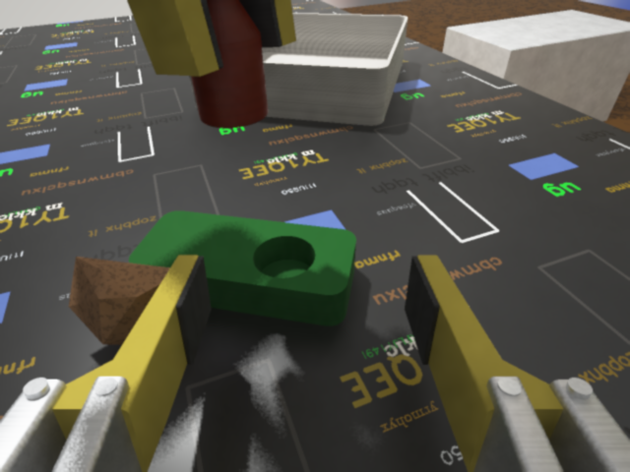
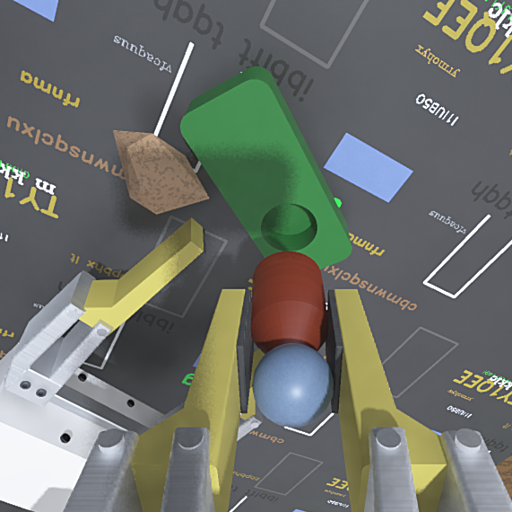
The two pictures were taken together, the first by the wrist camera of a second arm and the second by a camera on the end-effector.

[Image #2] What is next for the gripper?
Shift the grasped game piece 1.1 mm right and 17.2 mm away from the camera. Then push it straight in.
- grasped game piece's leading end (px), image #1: (234, 115)
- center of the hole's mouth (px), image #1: (284, 255)
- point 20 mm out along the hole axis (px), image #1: (280, 219)
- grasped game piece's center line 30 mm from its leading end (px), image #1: (220, 21)
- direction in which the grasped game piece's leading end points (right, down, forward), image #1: [0.04, 0.79, 0.62]
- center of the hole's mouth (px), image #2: (289, 228)
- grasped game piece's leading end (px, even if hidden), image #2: (287, 278)
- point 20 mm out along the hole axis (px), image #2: (289, 252)
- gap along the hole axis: 59.7 mm
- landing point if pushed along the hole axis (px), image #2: (286, 196)
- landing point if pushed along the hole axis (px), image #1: (254, 241)
